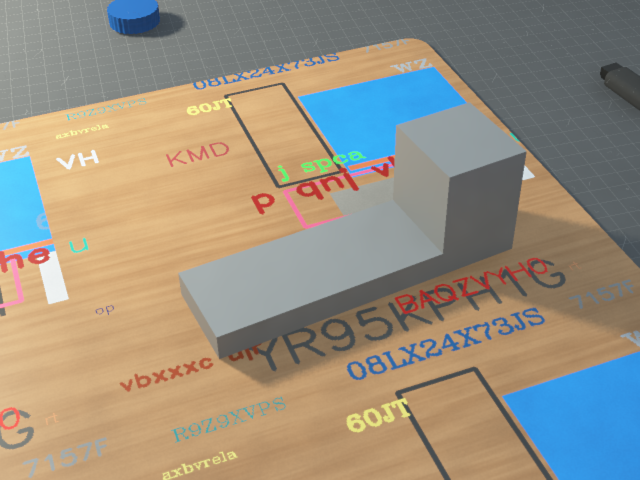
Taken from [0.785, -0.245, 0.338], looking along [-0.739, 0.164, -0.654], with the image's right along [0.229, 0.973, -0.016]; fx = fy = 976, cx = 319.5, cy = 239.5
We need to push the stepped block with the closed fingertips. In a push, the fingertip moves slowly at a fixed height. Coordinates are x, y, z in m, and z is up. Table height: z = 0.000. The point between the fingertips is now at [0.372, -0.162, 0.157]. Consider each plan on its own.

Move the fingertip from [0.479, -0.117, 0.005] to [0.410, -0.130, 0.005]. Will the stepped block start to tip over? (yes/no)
no

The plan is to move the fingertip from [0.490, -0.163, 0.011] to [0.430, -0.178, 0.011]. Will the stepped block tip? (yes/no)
no

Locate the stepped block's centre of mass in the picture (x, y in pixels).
[399, 221]
